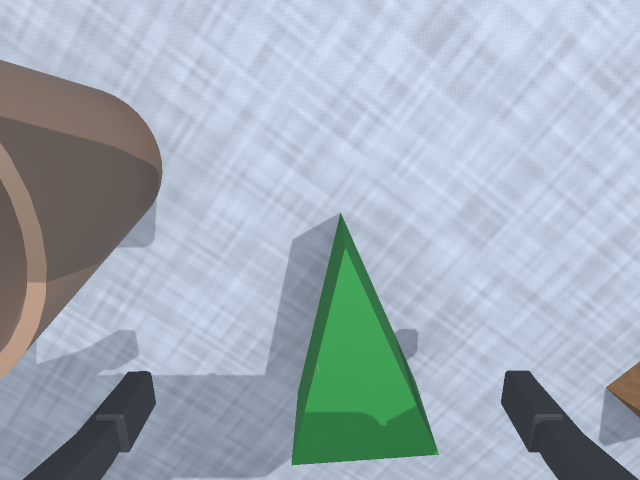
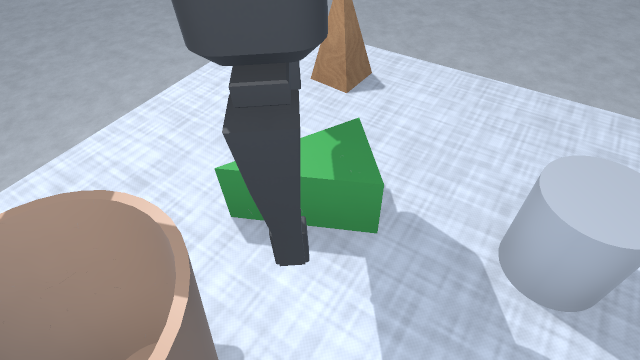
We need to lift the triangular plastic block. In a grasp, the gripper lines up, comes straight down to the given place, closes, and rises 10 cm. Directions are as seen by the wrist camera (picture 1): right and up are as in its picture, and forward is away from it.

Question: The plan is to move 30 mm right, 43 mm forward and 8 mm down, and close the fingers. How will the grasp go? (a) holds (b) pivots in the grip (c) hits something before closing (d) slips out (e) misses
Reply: a
